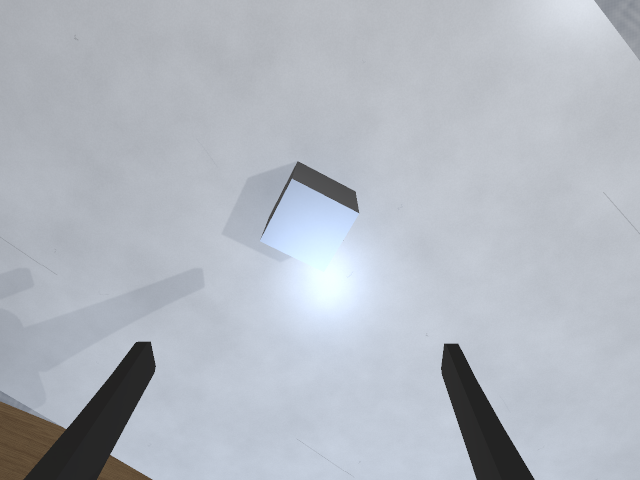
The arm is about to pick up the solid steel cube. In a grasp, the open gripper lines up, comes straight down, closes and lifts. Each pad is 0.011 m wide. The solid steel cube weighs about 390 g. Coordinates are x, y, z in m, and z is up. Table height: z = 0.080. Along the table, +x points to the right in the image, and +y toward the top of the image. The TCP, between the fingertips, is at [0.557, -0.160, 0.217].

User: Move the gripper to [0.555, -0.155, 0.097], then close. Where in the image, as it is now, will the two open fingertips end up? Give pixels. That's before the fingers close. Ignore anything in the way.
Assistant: [233, 202] and [386, 202]

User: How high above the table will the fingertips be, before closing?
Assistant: 0.017 m

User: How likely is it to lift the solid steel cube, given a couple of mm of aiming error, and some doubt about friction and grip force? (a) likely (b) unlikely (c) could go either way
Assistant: a

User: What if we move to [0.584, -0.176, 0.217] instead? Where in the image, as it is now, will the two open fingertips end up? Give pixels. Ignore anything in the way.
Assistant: [252, 399] and [530, 402]

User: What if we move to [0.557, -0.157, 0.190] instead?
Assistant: [182, 296] and [424, 297]

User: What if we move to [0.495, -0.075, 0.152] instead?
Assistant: [8, 29] and [242, 25]

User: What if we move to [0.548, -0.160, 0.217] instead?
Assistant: [123, 353] and [411, 355]

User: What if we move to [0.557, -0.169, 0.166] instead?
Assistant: [205, 290] and [409, 290]

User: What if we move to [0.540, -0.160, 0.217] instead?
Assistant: [94, 353] and [381, 355]

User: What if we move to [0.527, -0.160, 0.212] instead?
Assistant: [57, 341] and [332, 343]
